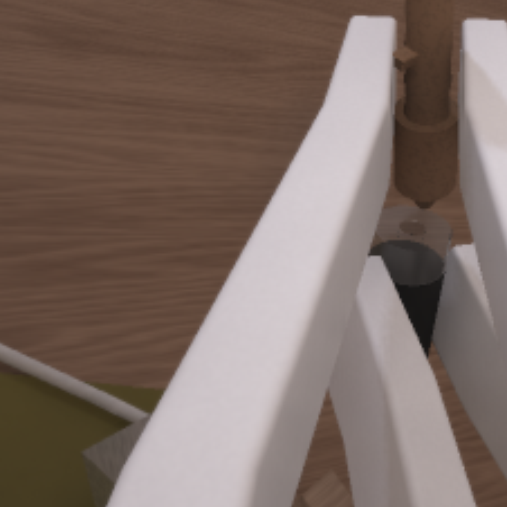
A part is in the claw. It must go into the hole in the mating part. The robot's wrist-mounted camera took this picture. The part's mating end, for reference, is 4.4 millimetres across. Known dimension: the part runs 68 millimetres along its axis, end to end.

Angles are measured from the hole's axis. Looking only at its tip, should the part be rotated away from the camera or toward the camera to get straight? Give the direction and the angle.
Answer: Toward the camera, 15°

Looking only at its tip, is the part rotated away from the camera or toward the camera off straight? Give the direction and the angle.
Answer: Away from the camera, 15°

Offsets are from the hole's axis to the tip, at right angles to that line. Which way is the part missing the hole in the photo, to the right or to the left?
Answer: It's missing it to the right.

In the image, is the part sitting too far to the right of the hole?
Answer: Yes

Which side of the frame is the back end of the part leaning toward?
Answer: Left

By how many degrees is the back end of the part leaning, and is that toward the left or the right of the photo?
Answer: 6°, toward the left.

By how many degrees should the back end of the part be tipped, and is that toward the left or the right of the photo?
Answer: 6°, toward the right.

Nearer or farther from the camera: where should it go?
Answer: nearer

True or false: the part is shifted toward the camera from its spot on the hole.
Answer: False
